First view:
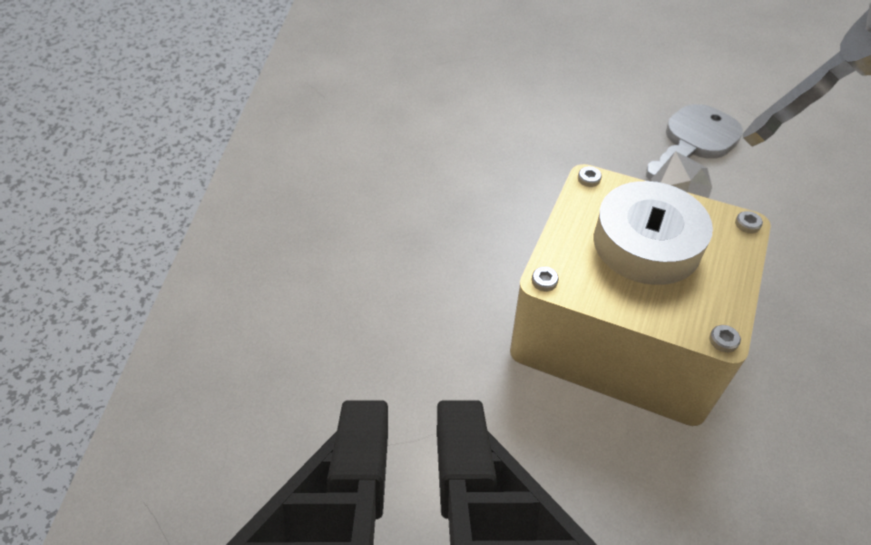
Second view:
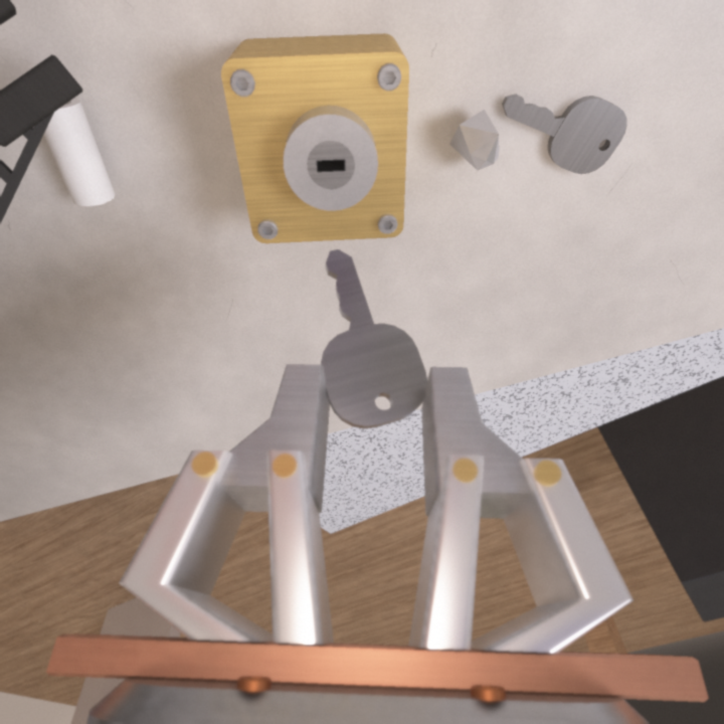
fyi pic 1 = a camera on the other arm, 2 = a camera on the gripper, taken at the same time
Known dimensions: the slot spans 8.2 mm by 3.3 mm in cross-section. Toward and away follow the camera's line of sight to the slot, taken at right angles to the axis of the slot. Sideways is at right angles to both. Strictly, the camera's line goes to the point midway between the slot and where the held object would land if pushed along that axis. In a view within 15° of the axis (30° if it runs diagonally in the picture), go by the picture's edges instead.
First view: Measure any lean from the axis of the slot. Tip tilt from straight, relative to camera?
18° toward the camera.
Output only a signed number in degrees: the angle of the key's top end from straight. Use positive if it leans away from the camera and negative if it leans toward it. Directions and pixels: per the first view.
18
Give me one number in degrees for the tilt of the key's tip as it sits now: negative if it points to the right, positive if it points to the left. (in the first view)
+29°
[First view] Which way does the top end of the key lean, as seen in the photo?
Right
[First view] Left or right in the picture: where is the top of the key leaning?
Right
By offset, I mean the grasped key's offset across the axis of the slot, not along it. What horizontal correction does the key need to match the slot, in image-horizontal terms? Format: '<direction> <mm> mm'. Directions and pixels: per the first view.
left 12 mm
